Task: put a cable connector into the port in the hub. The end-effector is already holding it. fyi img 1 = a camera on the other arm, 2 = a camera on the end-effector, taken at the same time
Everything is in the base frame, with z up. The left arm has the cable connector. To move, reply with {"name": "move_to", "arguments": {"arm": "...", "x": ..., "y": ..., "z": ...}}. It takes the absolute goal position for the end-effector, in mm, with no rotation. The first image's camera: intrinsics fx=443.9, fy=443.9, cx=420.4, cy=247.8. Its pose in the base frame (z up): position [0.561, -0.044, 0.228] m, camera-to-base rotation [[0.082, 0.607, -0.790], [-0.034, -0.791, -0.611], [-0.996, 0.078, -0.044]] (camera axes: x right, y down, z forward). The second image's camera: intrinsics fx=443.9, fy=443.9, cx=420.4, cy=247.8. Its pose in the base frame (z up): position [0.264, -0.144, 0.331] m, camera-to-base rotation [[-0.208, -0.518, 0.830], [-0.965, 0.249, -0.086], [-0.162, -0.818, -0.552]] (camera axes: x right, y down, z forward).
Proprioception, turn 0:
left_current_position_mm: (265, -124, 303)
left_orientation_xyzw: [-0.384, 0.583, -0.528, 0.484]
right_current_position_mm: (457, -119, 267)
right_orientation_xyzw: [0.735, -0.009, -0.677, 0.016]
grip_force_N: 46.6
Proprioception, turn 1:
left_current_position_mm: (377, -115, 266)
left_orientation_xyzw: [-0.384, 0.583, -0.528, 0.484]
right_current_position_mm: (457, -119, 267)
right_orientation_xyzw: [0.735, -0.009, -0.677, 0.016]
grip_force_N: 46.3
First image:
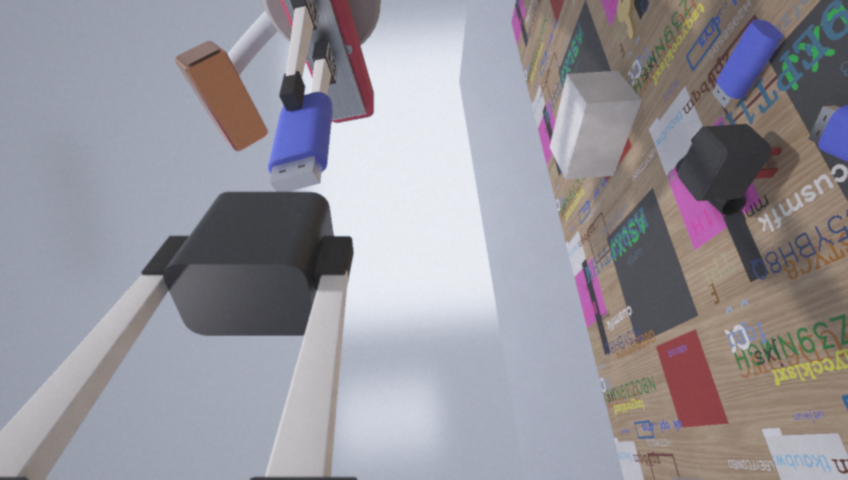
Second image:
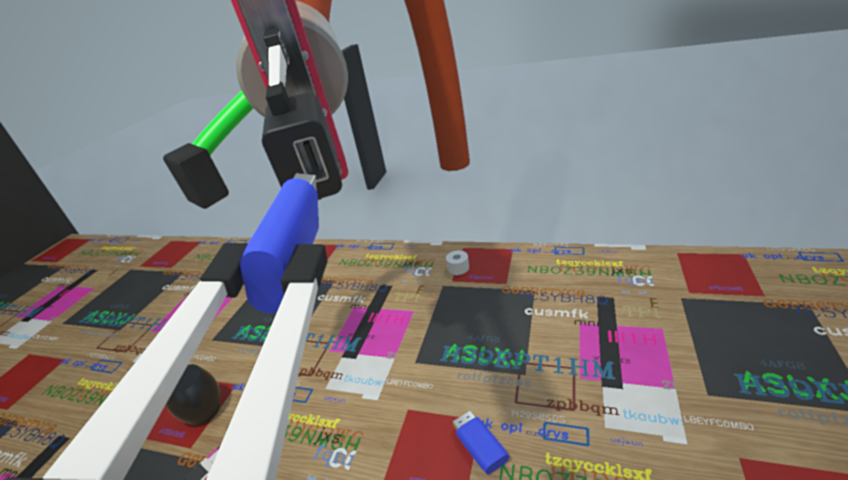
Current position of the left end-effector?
(377, -115, 266)
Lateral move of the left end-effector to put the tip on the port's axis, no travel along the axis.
{"name": "move_to", "arguments": {"arm": "left", "x": 377, "y": -118, "z": 266}}
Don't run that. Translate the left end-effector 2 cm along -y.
{"name": "move_to", "arguments": {"arm": "left", "x": 377, "y": -135, "z": 266}}
